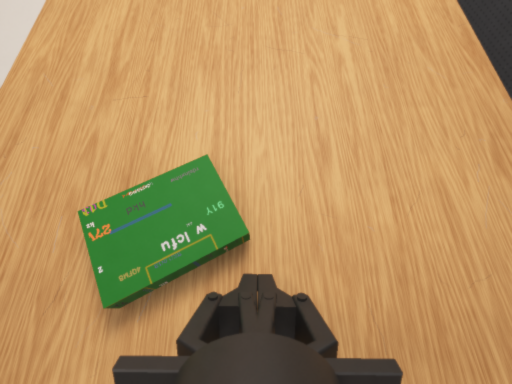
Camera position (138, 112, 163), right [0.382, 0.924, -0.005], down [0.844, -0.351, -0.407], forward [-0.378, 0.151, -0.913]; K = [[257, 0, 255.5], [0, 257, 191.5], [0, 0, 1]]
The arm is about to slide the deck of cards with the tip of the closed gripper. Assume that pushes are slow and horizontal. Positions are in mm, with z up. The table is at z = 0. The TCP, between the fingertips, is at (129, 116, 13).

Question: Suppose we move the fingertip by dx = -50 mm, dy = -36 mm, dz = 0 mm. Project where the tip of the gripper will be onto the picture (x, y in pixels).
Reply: (169, 230)

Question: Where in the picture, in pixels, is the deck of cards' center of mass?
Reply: (166, 225)

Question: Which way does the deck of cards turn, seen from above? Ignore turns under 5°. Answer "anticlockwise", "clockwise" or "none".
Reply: none

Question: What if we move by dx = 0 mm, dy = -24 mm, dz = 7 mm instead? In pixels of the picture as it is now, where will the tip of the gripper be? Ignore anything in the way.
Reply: (214, 306)

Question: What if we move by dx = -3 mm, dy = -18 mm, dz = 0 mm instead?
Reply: (224, 295)

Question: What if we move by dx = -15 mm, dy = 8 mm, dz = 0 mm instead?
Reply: (261, 257)
